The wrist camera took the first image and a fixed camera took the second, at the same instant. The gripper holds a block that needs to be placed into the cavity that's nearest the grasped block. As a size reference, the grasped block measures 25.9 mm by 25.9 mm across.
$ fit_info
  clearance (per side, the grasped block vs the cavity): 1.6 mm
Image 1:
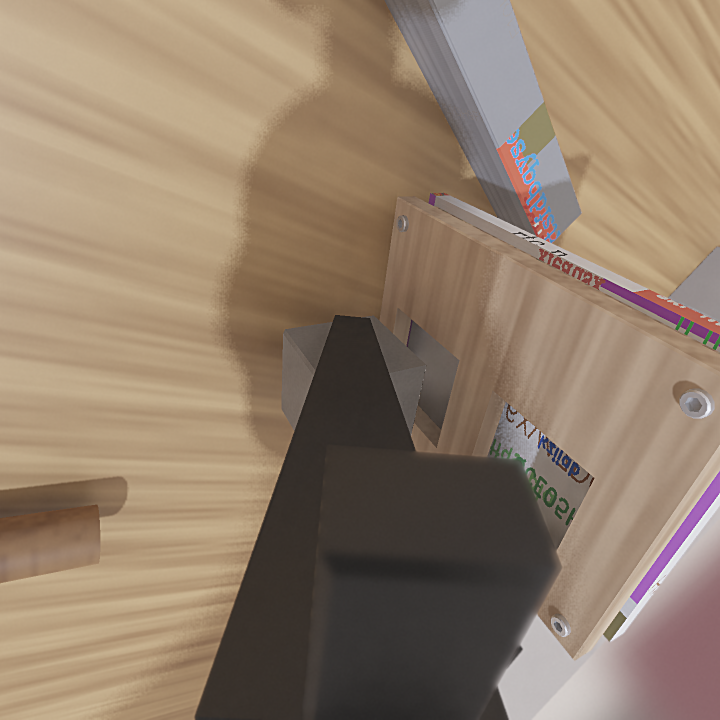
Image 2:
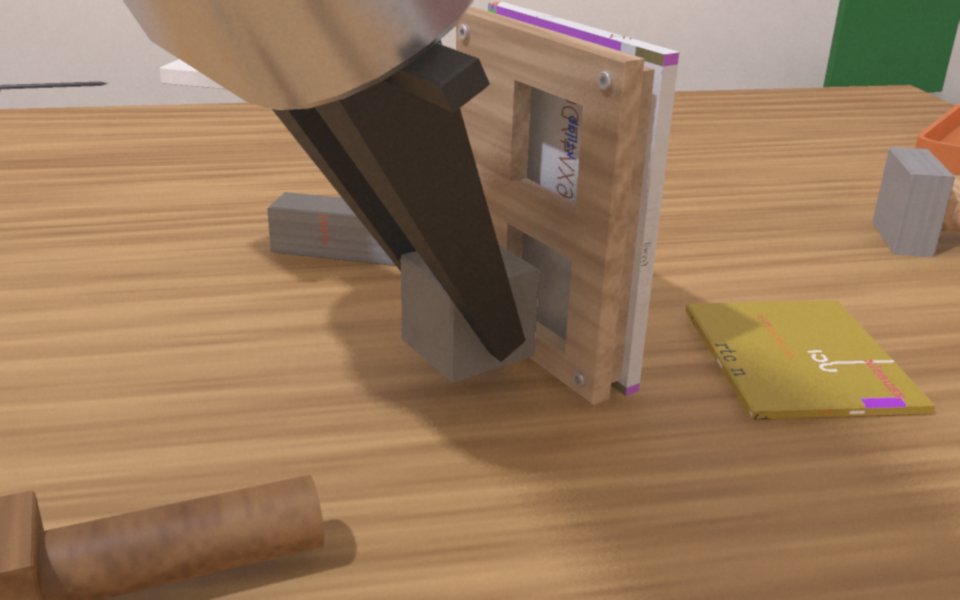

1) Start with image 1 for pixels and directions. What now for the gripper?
It's lined up and straight, so slide it straight in.
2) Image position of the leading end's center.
[393, 378]
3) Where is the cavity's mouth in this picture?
[416, 376]
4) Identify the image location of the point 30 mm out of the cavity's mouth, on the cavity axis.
[319, 398]
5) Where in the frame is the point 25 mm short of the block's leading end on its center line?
[308, 397]
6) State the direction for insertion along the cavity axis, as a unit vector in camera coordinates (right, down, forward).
[0.88, -0.18, 0.44]
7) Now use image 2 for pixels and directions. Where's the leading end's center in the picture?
[510, 294]
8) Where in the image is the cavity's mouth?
[535, 288]
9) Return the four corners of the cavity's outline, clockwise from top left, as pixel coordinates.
[507, 222], [572, 260], [564, 356], [503, 313]
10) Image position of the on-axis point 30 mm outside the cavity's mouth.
[444, 315]
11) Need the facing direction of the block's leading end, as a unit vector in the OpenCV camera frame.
[0.83, -0.23, 0.50]
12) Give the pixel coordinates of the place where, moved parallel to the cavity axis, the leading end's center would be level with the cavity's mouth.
[533, 287]
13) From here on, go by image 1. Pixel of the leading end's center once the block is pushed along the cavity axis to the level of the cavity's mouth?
[417, 373]
